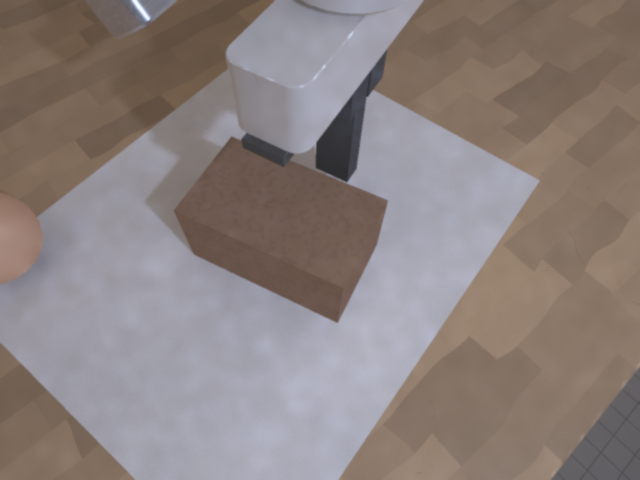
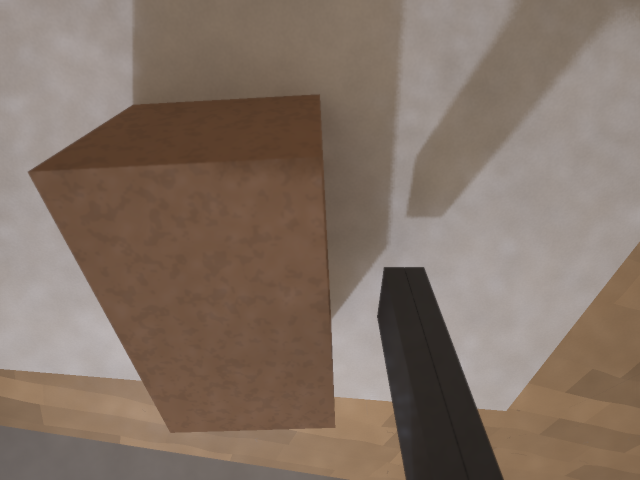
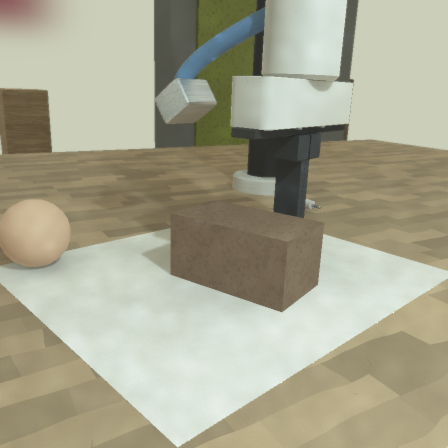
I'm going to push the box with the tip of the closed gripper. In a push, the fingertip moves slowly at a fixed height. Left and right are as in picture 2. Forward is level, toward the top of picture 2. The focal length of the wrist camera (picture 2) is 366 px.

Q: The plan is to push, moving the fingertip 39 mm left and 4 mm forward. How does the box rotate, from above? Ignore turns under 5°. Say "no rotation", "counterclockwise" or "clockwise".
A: no rotation
